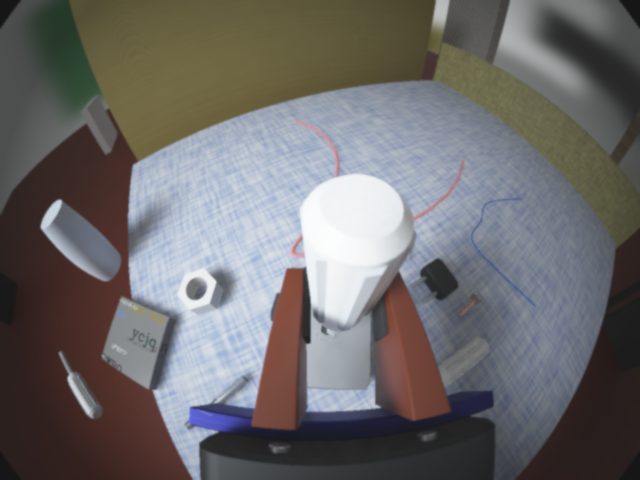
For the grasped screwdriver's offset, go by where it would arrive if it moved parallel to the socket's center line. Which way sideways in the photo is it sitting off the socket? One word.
right
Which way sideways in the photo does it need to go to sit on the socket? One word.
left
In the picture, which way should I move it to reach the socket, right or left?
left
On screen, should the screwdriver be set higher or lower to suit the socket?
higher
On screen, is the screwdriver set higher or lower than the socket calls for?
lower
